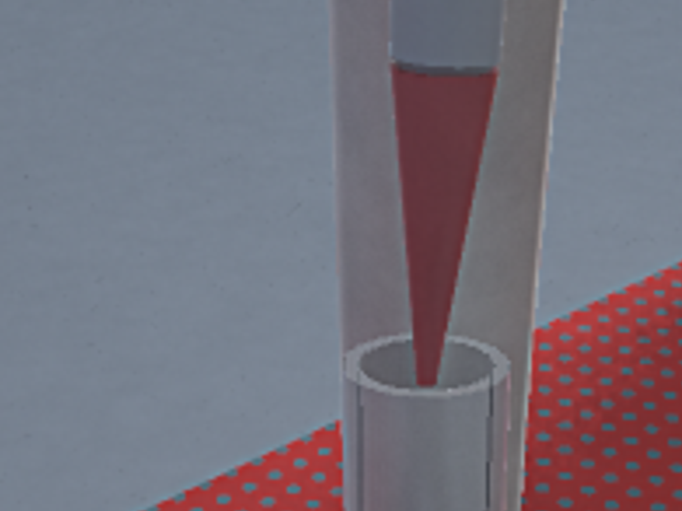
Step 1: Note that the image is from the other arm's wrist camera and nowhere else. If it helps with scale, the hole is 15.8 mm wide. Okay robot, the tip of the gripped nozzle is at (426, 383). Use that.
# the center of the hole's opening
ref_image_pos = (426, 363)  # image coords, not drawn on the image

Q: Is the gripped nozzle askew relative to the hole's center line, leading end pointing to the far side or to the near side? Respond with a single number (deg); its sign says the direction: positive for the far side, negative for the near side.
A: -1
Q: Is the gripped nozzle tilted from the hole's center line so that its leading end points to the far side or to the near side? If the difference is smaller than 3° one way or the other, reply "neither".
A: neither
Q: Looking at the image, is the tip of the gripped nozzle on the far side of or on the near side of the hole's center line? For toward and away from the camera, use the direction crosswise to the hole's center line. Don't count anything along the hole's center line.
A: near side
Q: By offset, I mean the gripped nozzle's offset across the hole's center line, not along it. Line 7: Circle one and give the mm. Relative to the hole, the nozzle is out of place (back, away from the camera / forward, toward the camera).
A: Forward, toward the camera, 9 mm
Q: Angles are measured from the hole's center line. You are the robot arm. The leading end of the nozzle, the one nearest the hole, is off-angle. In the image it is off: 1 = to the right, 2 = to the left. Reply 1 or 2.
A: 2
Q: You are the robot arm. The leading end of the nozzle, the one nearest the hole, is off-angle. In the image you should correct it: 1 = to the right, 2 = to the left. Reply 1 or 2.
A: 1
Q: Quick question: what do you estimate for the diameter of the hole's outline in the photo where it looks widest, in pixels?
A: 135 px
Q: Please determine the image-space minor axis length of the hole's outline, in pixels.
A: 51 px
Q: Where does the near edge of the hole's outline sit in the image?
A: (425, 390)
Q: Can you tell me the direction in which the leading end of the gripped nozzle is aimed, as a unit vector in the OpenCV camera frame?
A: [-0.03, 0.90, 0.44]
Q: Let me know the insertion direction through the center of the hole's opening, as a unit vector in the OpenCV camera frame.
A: [0.01, 0.89, 0.45]
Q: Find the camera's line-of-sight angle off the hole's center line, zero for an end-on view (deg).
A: 68°
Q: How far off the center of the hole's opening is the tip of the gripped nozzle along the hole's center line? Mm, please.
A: 1 mm
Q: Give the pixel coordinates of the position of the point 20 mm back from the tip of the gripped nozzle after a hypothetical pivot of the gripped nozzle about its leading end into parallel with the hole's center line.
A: (428, 205)
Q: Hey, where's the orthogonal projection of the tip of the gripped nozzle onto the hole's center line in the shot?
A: (426, 353)
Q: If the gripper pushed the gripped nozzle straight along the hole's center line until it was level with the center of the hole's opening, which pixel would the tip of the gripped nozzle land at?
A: (425, 394)
